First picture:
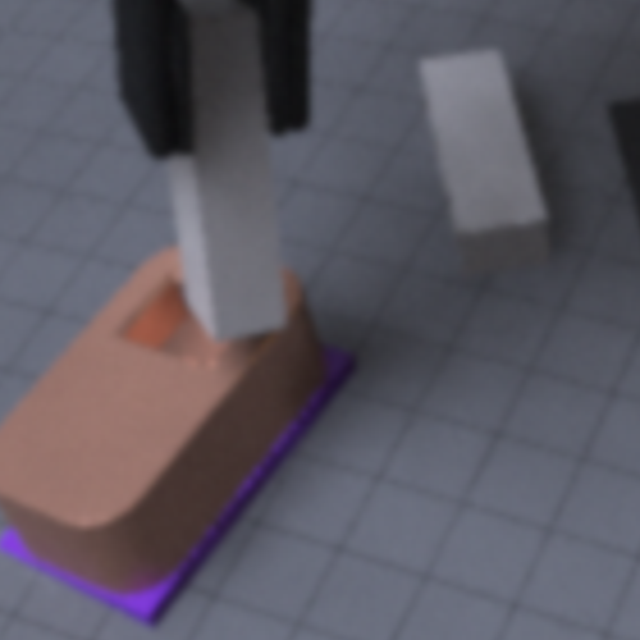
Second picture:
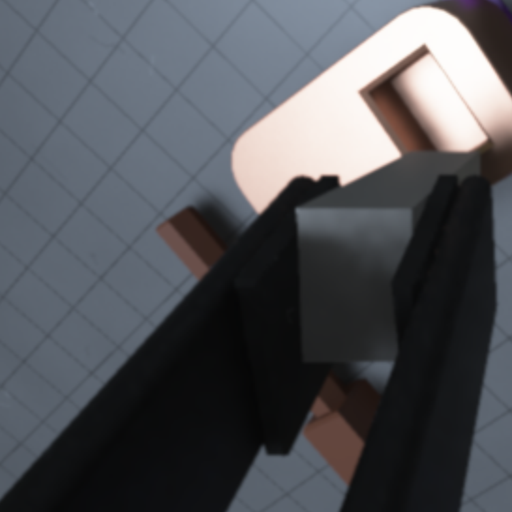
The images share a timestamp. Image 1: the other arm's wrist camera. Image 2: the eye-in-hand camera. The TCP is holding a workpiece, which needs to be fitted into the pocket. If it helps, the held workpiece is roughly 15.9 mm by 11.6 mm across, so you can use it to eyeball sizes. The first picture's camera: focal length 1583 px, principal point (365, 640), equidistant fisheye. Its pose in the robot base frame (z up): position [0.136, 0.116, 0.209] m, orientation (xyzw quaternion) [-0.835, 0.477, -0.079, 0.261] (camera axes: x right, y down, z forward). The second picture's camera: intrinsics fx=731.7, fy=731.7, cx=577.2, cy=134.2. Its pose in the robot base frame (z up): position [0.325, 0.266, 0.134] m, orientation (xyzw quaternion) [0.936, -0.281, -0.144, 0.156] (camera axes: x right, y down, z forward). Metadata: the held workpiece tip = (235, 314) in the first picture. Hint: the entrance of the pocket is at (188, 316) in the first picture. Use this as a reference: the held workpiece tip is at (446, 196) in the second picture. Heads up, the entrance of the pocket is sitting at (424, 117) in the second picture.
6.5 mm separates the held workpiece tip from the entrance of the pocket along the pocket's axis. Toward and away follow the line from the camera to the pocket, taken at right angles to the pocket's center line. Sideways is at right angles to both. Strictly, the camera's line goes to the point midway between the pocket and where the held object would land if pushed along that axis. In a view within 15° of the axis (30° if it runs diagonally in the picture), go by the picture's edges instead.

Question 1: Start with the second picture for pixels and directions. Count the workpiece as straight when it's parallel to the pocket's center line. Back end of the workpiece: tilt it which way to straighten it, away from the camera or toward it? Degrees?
Away from the camera, 18°

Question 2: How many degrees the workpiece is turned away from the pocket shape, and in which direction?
33° clockwise

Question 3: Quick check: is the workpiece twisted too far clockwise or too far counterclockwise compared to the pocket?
clockwise
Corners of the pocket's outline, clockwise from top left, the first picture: (171, 275), (258, 301), (207, 361), (120, 332)
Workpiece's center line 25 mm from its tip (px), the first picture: (219, 169)
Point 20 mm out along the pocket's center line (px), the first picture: (152, 228)
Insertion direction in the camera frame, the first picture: [0.21, 0.55, 0.81]
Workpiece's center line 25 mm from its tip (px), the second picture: (413, 229)
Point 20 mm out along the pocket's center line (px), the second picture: (366, 152)
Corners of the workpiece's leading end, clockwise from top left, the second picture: (411, 150), (480, 150), (481, 242), (413, 242)
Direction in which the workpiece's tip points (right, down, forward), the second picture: [0.00, -0.09, 1.00]
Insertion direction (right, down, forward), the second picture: [0.24, -0.28, 0.93]
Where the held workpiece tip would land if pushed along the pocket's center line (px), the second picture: (461, 183)
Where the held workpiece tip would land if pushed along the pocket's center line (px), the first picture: (246, 342)
